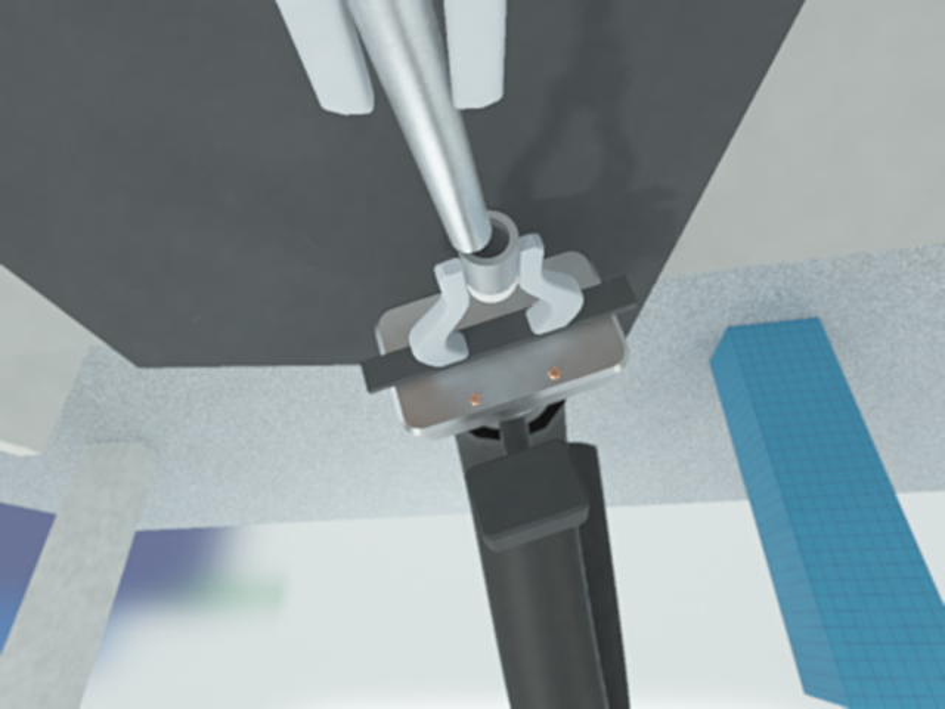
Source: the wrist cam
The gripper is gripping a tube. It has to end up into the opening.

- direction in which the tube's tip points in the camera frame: [0.17, 0.25, 0.95]
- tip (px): [470, 232]
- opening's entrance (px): [487, 238]
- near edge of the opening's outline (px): [490, 258]
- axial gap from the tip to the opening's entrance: 0.0054 m
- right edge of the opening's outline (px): [509, 234]

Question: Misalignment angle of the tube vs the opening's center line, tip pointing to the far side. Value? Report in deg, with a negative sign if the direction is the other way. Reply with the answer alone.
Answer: 0

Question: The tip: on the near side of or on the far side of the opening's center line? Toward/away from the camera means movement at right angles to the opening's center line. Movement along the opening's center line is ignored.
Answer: near side
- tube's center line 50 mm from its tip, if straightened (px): [438, 51]

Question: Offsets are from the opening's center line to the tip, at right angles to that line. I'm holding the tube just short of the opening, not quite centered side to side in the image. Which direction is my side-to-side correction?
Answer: Rightward.

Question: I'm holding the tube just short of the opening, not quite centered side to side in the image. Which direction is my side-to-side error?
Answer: Leftward.
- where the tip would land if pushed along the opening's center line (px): [472, 244]
